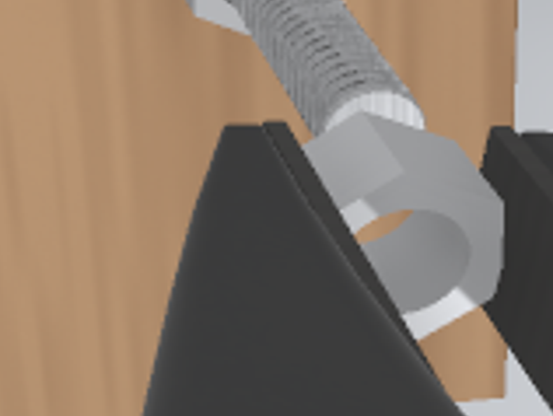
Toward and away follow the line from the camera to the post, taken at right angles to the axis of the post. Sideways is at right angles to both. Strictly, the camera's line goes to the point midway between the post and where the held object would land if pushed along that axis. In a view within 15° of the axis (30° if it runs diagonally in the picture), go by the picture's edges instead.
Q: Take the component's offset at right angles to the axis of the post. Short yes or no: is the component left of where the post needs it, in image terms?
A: Yes

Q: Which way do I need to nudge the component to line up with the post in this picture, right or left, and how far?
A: Right, 3 mm

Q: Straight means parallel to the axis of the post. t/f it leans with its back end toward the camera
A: false

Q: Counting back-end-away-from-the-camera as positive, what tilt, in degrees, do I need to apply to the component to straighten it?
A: -2 degrees

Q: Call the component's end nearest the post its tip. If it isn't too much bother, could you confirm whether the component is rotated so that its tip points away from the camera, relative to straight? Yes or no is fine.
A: No
